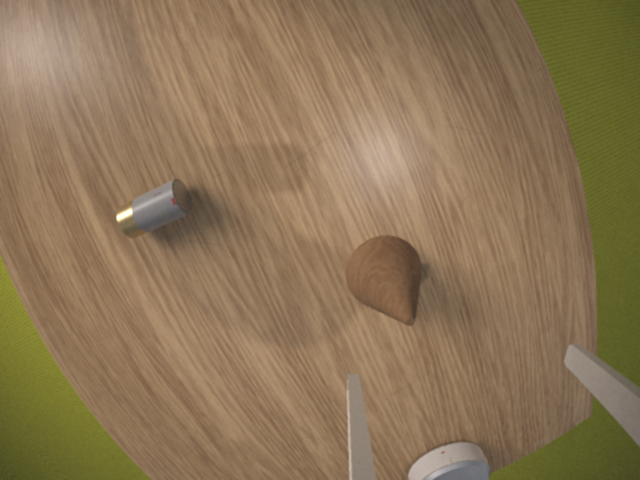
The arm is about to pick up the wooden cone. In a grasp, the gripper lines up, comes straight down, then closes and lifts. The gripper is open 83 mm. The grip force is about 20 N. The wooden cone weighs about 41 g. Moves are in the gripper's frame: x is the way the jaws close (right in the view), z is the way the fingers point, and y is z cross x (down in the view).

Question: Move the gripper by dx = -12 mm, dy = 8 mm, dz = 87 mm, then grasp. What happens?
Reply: It's held firmly, and lifts cleanly.
